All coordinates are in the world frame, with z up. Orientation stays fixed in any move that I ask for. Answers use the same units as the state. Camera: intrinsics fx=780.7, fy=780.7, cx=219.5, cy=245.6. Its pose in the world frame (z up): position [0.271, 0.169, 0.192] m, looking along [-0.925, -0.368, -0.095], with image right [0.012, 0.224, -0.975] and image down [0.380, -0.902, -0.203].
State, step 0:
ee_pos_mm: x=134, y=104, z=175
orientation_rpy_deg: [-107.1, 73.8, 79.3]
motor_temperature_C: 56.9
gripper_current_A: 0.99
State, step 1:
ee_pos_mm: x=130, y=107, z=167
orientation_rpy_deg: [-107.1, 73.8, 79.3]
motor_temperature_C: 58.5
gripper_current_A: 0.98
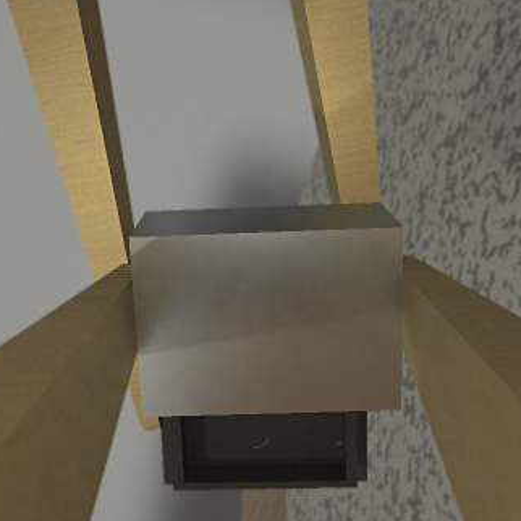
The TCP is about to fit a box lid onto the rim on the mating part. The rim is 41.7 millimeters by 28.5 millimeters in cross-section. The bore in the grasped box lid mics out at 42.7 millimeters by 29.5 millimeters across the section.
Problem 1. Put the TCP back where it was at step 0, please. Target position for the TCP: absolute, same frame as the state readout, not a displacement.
x=134, y=104, z=175
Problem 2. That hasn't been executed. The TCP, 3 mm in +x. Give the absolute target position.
x=133, y=107, z=167
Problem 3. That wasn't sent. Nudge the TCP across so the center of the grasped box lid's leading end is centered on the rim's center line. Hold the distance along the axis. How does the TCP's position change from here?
x=6, y=-34, z=-8
